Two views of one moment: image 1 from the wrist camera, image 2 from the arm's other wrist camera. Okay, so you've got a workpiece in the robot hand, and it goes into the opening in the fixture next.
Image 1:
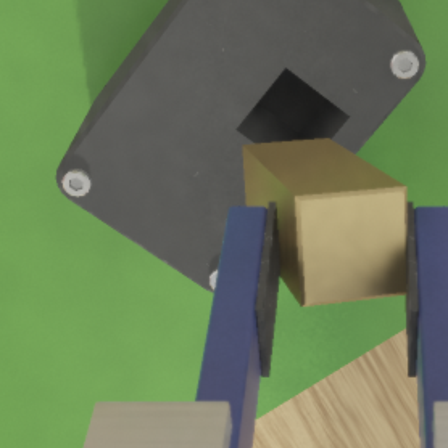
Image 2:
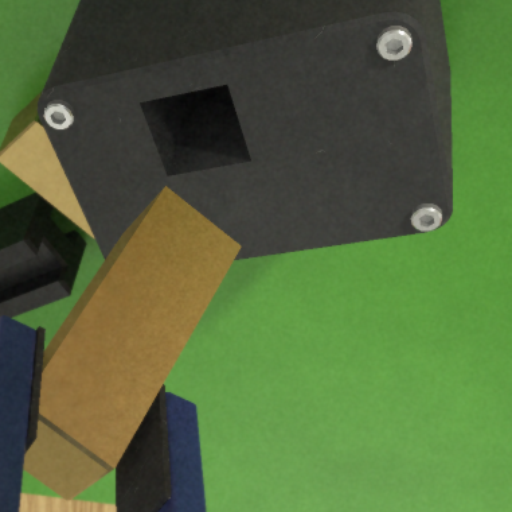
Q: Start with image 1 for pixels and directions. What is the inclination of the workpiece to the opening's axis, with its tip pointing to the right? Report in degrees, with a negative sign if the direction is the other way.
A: -10.9
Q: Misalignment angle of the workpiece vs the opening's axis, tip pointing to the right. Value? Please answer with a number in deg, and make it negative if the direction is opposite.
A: -10.9
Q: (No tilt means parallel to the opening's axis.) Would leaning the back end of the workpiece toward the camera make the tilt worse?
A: Yes
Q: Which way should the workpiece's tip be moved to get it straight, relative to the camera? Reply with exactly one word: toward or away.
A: toward
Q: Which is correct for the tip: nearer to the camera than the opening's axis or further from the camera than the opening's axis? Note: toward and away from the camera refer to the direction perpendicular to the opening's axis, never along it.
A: Further
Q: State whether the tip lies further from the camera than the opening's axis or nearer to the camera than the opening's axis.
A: Further
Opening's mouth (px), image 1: (293, 123)
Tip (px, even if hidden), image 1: (287, 183)
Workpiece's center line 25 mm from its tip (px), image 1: (314, 209)
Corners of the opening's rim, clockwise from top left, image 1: (285, 67), (350, 116), (300, 176), (235, 129)
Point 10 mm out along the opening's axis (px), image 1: (293, 137)
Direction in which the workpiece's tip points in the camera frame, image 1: [-0.27, -0.24, 0.93]
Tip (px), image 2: (181, 237)
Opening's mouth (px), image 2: (196, 132)
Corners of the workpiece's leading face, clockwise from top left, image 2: (168, 187), (238, 243), (194, 284), (128, 232)
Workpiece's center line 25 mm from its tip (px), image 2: (123, 330)
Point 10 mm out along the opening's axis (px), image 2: (189, 161)
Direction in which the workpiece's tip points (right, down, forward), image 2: [0.43, -0.72, 0.54]
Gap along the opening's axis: 33.7 mm
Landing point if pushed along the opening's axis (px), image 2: (206, 130)
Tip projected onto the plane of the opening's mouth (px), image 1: (286, 130)
